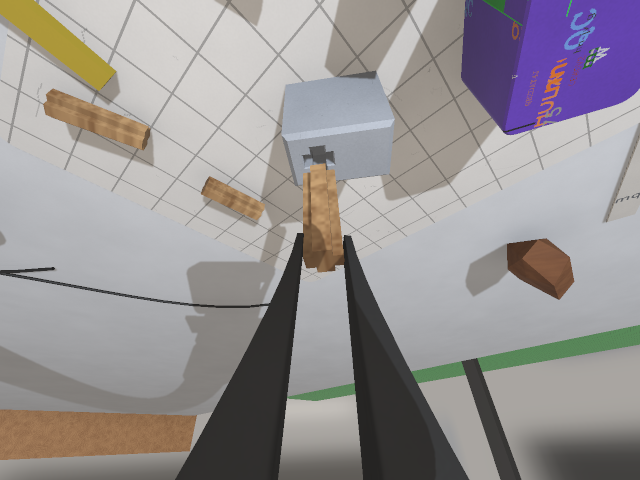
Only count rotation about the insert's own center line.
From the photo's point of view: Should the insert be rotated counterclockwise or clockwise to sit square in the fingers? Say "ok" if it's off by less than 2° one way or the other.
clockwise

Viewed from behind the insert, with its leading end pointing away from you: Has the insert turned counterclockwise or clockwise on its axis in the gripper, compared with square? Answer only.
counterclockwise

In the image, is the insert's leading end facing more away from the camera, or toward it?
away
